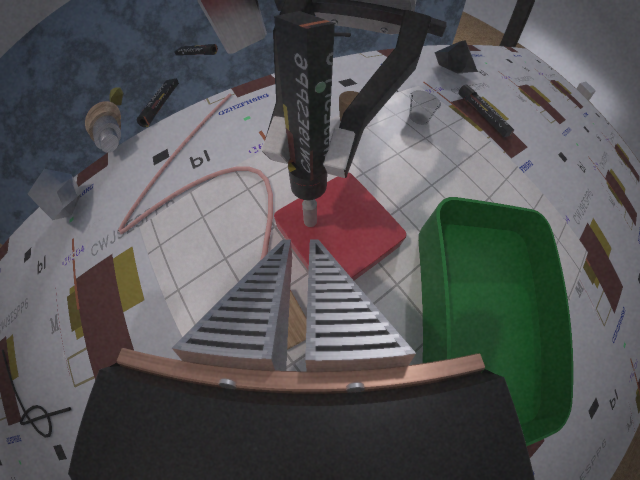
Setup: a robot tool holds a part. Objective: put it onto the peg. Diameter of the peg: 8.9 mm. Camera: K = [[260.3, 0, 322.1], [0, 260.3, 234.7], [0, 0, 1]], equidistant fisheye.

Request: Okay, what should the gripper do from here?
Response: It's lined up and straight, so guide it straight on.
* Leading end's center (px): [308, 185]
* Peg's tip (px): [309, 202]
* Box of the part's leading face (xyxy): [290, 171, 326, 200]
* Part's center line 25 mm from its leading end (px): [307, 153]
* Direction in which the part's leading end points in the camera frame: [-0.02, 0.44, 0.90]
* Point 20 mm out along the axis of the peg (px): [308, 181]
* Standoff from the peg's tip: 17 mm
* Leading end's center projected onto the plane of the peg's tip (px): [309, 202]
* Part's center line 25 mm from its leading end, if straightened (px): [307, 153]
